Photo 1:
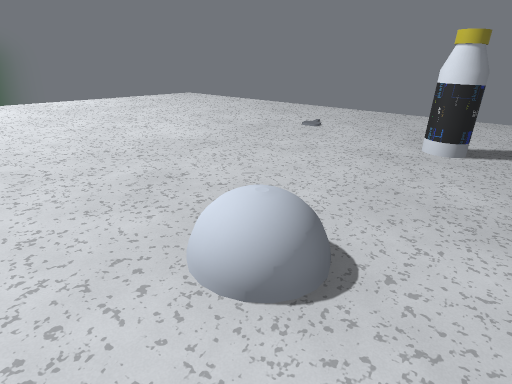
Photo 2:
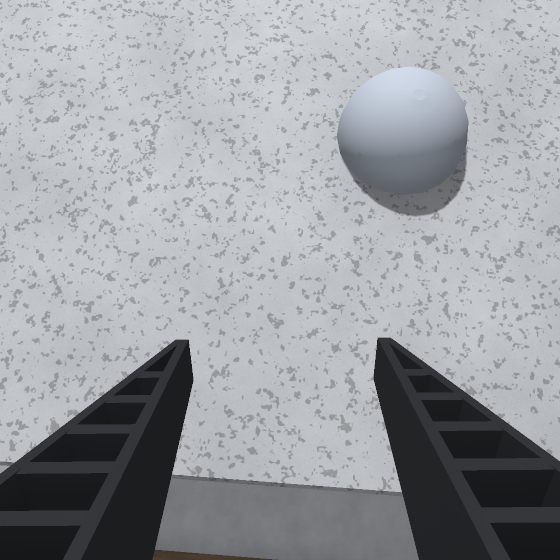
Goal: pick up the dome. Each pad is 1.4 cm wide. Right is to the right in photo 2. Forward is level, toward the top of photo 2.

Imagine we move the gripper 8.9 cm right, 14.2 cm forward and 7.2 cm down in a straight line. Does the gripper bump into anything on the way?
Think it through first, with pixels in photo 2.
Path of the gripper's tip: (283, 359) to (445, 103)
Height above the table: 7.5 cm to 0.3 cm
After 13.9 cm, a finger hits the dome at (366, 141).
Answer: Yes.
